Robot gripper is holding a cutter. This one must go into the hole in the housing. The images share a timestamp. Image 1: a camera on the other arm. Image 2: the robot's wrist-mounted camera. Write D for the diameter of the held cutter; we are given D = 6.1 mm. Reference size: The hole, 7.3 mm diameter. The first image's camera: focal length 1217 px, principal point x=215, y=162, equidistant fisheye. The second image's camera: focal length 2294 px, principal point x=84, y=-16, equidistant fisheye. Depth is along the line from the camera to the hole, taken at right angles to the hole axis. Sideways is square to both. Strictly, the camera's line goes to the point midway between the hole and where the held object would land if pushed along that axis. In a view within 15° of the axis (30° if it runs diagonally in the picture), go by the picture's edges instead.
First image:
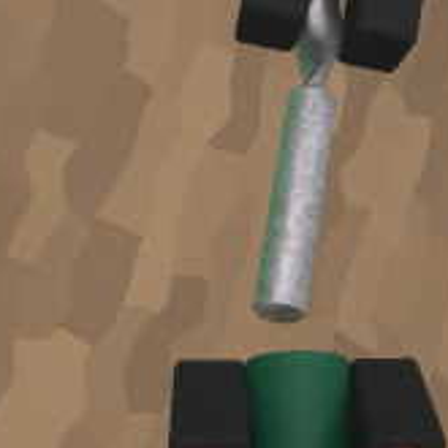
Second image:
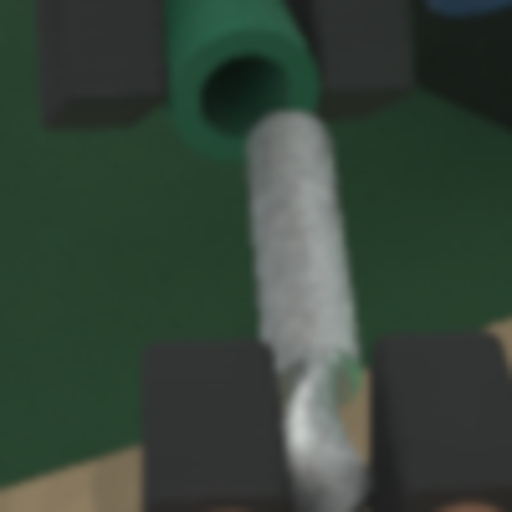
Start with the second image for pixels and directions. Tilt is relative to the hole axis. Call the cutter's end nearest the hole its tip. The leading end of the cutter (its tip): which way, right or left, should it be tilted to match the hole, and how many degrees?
Left, 9.9°
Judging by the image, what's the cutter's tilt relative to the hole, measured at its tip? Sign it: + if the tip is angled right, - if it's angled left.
9.9°
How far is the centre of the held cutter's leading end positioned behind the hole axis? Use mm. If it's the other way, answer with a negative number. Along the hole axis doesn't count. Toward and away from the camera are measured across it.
2
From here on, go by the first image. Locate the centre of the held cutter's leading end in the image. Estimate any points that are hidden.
x=277, y=316
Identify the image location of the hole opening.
x=297, y=362
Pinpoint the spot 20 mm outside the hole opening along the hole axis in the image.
x=293, y=194
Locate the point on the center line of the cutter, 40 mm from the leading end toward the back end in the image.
x=324, y=18
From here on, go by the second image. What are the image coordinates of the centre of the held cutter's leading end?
x=287, y=142
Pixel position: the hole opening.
x=245, y=96
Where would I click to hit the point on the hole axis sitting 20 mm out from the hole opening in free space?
x=309, y=237
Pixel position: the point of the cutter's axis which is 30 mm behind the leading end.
x=315, y=398
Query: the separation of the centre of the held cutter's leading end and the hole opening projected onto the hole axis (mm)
6 mm
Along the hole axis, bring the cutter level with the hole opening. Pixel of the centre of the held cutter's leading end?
x=270, y=106
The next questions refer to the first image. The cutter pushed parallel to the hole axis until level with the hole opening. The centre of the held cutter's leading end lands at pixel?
x=278, y=364
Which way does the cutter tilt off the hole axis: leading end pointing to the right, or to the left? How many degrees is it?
left, 9.6 degrees
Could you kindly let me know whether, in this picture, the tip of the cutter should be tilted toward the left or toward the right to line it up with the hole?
The tip should be tilted toward the right.
